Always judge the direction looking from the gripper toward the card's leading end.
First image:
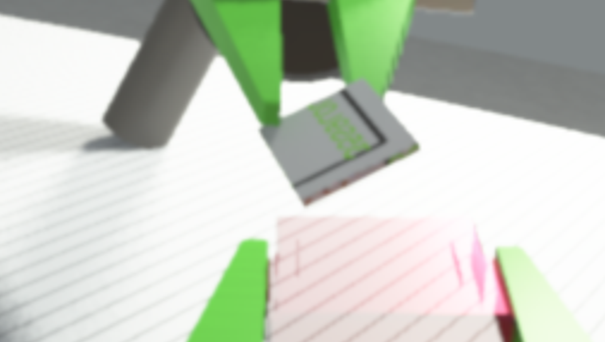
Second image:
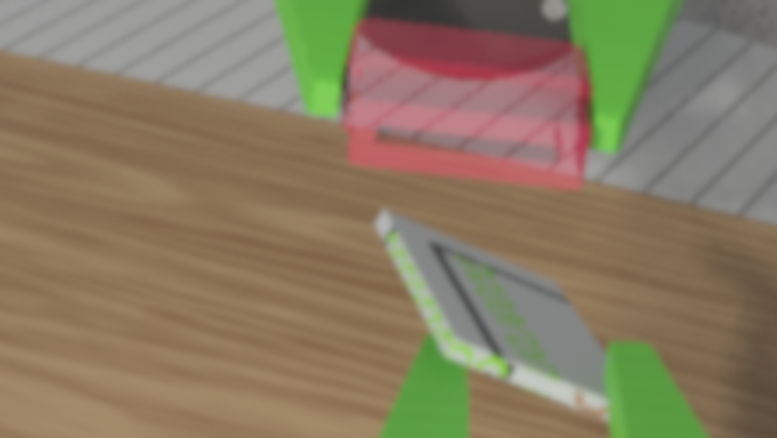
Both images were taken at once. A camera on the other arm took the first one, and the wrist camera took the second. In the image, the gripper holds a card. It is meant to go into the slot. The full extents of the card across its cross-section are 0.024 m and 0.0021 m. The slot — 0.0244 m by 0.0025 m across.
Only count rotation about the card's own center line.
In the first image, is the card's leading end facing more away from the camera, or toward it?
Toward
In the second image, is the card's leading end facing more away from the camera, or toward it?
Away
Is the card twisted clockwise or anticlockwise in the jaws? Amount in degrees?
Clockwise, 26.8°
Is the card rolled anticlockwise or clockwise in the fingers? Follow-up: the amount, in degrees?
Clockwise, 26.8°
